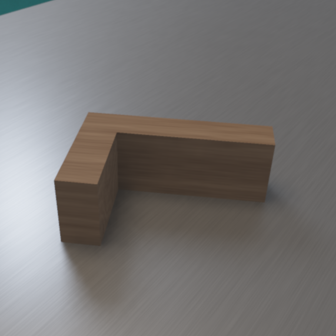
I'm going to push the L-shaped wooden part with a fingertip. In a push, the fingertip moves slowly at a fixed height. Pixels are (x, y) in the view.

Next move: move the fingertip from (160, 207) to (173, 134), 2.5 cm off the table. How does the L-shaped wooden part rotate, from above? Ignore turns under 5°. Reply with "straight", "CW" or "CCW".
CCW

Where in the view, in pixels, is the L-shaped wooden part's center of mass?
(150, 165)

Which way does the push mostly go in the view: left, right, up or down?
up
